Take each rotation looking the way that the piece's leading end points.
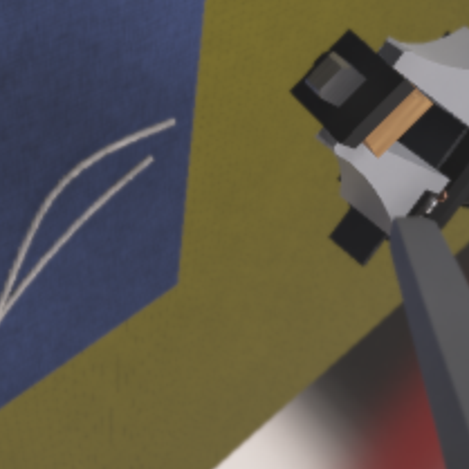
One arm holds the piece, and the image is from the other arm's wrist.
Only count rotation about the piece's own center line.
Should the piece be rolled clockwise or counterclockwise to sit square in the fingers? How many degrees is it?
8 deg clockwise
